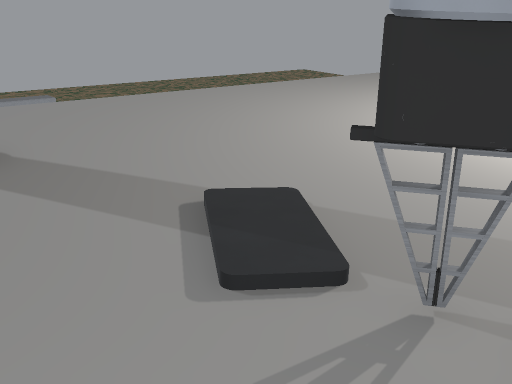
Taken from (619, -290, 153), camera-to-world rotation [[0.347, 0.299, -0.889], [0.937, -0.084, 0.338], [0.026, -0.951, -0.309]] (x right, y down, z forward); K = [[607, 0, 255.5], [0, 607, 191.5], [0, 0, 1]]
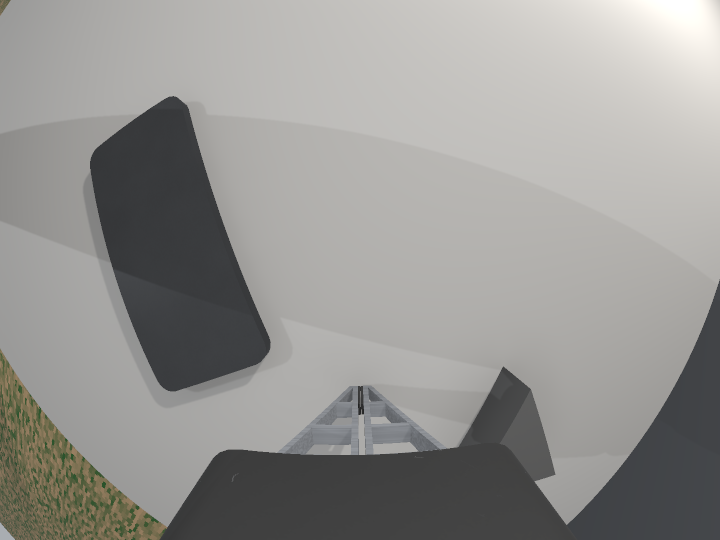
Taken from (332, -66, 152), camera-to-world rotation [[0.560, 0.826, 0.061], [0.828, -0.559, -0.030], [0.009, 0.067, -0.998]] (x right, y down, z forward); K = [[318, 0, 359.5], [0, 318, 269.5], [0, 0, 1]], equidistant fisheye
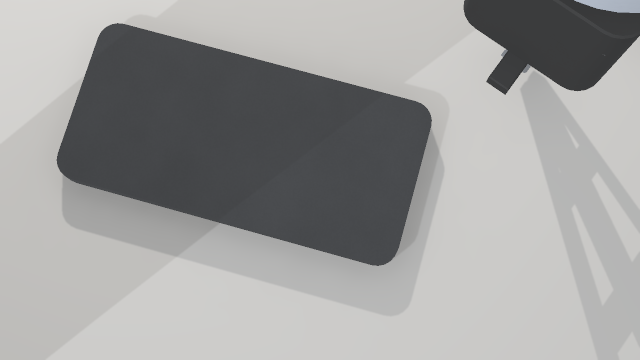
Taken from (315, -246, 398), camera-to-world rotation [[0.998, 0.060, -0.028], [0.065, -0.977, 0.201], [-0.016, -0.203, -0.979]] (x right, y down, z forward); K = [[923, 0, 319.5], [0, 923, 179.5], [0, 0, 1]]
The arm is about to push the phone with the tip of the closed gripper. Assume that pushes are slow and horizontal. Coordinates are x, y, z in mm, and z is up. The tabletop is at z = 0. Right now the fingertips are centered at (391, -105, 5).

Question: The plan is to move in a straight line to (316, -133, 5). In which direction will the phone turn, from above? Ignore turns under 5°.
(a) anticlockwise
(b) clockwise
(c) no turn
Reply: b

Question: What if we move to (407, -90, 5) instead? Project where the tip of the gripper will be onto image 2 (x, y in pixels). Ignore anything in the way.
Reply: (401, 399)

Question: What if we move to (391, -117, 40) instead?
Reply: (336, 440)
